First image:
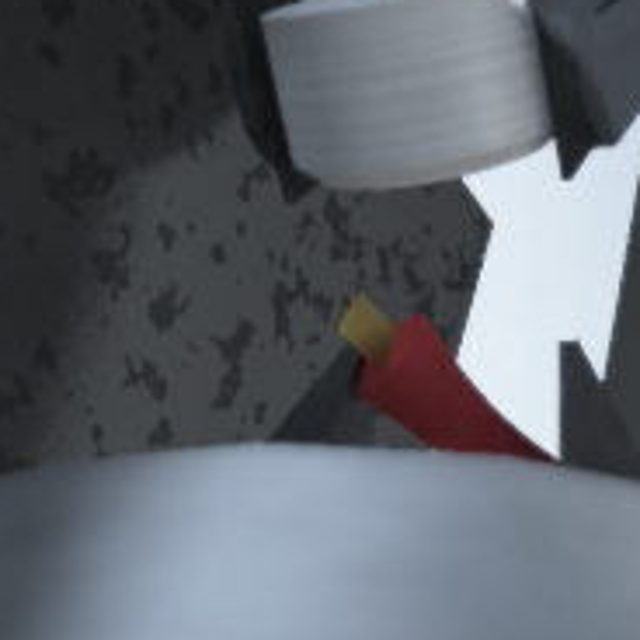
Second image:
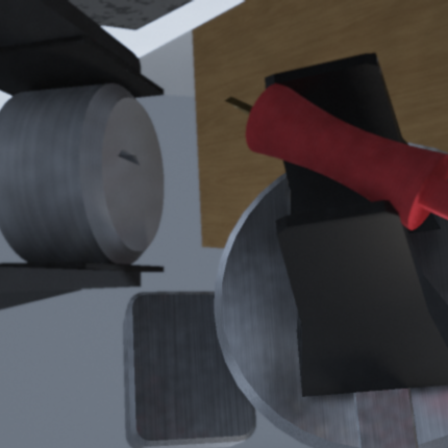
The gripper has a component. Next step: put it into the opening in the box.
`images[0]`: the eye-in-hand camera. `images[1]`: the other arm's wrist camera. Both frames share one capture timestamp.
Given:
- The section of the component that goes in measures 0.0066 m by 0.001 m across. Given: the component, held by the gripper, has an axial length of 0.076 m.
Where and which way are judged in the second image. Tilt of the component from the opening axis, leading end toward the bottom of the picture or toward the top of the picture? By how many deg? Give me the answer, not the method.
up, 24°

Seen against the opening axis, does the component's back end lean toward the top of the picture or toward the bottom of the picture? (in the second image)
down

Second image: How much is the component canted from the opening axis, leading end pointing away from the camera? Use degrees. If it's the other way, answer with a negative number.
20

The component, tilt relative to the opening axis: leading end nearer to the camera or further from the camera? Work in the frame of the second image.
further

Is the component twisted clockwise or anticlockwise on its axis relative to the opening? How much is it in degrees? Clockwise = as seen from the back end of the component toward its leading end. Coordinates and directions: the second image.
anticlockwise, 1°

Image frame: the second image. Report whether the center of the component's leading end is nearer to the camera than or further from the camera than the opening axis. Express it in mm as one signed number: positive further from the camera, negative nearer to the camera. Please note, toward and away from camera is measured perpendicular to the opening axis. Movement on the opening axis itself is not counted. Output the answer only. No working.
9.0
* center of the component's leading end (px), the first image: (345, 311)
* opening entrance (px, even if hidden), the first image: (422, 148)
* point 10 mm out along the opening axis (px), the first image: (441, 244)
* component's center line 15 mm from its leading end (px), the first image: (447, 411)
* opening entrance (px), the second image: (129, 156)
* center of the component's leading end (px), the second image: (235, 103)
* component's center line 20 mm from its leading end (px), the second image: (351, 156)
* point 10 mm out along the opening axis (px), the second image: (195, 152)
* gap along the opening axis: 13.8 mm
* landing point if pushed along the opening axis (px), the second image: (148, 110)
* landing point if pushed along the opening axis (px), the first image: (314, 177)

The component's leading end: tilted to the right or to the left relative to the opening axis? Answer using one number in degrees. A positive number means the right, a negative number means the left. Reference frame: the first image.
-31
